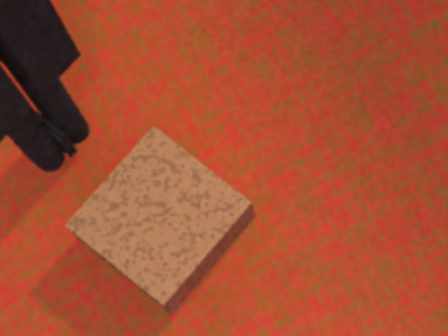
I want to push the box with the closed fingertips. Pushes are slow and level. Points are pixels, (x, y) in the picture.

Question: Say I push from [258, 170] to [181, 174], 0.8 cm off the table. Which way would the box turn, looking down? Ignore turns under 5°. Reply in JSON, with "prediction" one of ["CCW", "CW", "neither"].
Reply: {"prediction": "CCW"}

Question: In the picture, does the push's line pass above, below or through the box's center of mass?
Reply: Above it

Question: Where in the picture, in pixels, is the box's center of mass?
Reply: [162, 221]

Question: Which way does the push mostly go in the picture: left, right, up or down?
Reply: left
